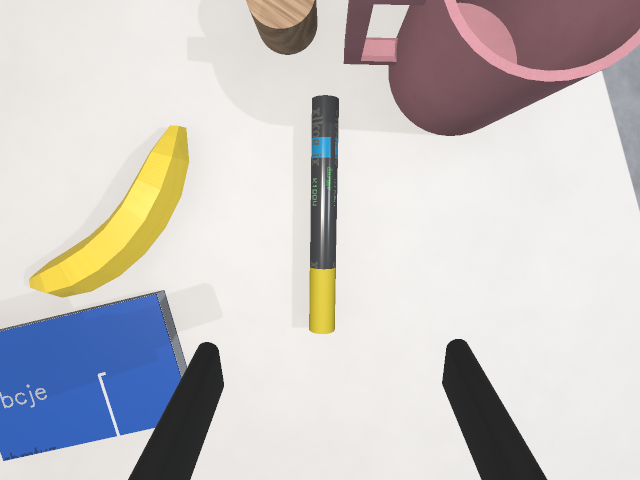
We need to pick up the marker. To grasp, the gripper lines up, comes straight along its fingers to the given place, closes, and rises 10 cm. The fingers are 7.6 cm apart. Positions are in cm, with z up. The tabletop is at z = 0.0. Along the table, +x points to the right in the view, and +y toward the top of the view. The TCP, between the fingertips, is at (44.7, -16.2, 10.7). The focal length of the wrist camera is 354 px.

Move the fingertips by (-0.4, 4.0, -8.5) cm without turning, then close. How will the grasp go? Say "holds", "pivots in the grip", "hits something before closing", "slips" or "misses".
misses
